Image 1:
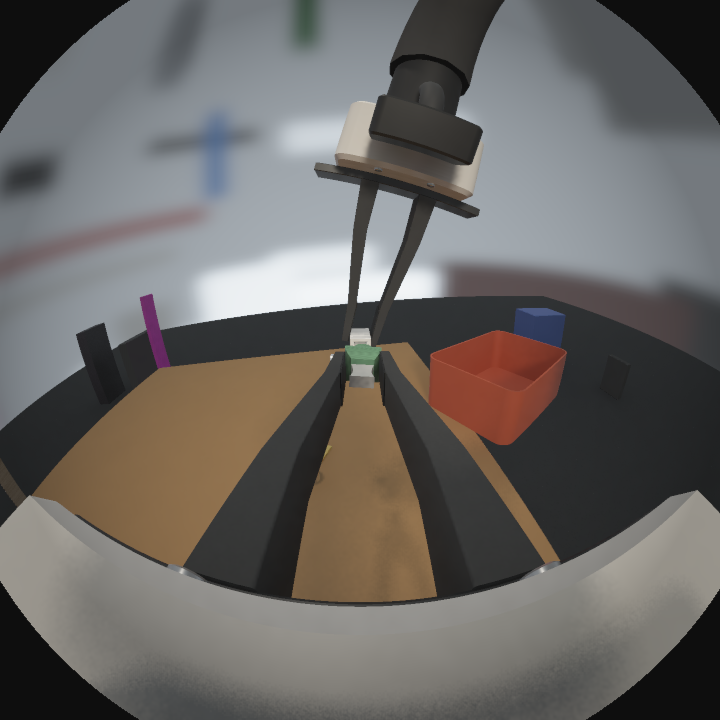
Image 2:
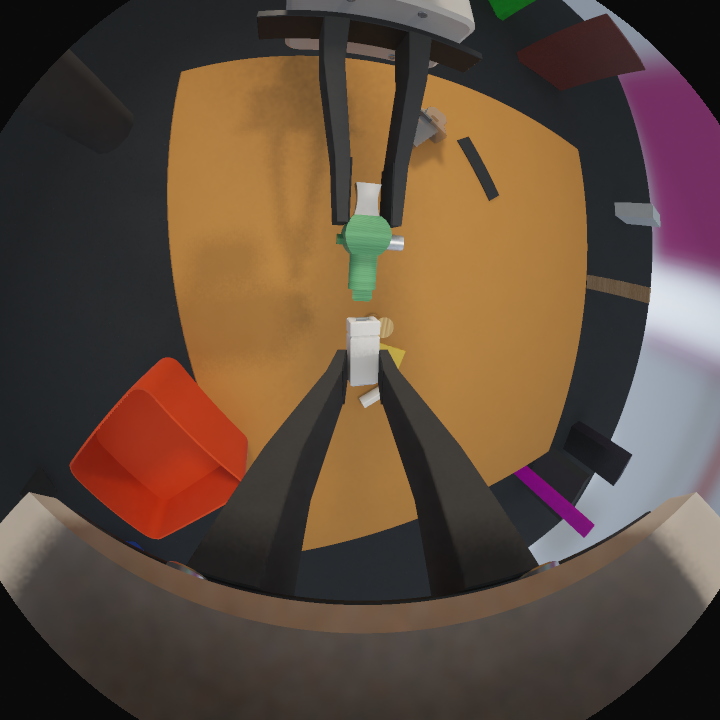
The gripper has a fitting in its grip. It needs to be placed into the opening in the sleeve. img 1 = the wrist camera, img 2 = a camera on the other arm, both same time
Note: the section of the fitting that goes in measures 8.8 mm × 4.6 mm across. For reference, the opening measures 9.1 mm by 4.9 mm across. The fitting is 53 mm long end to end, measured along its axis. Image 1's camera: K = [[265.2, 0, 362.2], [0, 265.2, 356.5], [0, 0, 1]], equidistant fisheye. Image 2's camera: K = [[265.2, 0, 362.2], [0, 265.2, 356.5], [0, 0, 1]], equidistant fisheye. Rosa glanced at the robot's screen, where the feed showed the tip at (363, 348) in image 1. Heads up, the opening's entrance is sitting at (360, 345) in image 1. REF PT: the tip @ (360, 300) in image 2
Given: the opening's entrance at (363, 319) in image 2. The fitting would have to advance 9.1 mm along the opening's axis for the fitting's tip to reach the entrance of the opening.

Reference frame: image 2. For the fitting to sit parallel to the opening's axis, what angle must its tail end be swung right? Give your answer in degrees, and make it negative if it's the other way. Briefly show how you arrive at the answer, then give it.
Tip at (360, 300)
50 mm back along its center line: (367, 190)
If it were straight, that would be at (362, 189)
The difference has a component of 4.5 px right
At about 2.33 px/mm, that's 4.5 / 2.33 = 1.9 mm
Its tail end leans asin(1.9 / 50) = 2° that way, so its tip points left
Answer: -2
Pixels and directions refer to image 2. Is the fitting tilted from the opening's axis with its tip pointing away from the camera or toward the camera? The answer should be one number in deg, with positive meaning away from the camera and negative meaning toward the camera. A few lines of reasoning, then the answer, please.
Tip at (360, 300)
50 mm back along its center line: (367, 190)
If it were straight, that would be at (362, 189)
The difference has a component of 0.2 px away from the camera
At about 0.49 px/mm, that's 0.2 / 0.49 = 0.4 mm
Its tail end leans asin(0.4 / 50) = 0° that way
Answer: 0
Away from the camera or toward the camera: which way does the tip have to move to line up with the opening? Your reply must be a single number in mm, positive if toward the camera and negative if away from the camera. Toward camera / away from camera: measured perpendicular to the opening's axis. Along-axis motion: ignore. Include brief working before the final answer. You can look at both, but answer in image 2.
Image 2: tip at (360, 300), opening at (363, 319)
Image 1: tip at (363, 348), opening at (360, 345)
Let g be the gap along the axis, d the offset away from image 2's camera, and s the offset to the right in image 2
s ≈ -1.2 mm
In image 2 it looks 8.6 mm out along the axis: 0.97 g + 0.26 d = 8.6
In image 1 it looks 1.9 mm out along the axis: 0.28 g + 0.92 d - 0.29 s = 1.9
Solving: g = 9.2 mm, d = -1.1 mm
Answer: -1.1
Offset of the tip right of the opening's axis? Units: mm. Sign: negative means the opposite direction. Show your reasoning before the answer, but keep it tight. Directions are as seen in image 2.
Tip at (360, 300), opening at (363, 319)
Gap along the axis ≈ 9.1 mm
Pushed straight in, it lands at (360, 319)
Its miss has a component of 2.6 px left
Scale that way ≈ 2.17 px/mm
Offset = 2.6 / 2.17 = 1.2 mm
Answer: -1.2
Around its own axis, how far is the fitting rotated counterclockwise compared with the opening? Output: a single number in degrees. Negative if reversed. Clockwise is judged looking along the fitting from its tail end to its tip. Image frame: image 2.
-3
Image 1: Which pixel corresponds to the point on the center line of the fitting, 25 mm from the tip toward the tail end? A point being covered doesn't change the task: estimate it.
(362, 361)
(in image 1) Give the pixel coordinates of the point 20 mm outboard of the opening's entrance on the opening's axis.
(361, 354)
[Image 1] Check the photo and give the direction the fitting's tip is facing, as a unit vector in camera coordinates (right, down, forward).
[0.01, -0.32, 0.95]
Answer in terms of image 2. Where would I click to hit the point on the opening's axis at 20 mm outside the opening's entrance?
(364, 276)
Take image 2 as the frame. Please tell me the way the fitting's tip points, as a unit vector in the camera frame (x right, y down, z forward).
[-0.06, 0.92, 0.38]
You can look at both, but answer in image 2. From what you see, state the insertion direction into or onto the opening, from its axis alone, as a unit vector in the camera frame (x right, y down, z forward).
[-0.02, 0.92, 0.39]
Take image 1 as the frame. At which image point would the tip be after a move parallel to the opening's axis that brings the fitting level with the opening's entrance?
(362, 344)
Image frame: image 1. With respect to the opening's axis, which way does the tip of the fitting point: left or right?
Right
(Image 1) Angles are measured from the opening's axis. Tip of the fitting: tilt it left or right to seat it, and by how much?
Left by 2°
